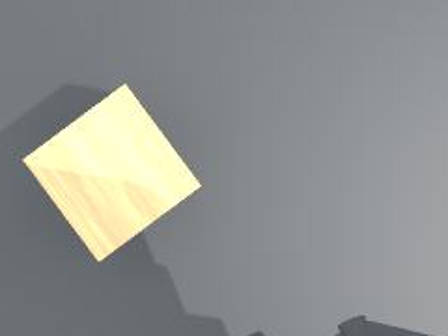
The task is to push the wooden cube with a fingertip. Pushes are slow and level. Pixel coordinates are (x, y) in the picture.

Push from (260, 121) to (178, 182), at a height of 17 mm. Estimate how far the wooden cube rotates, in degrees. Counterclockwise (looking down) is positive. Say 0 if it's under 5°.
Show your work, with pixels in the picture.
In the picture, it goes mostly left.
The center of mass is at (116, 174).
The push's line passes below the center of mass.
Pushing left, below the center of mass, turns it clockwise.
Answer: -14
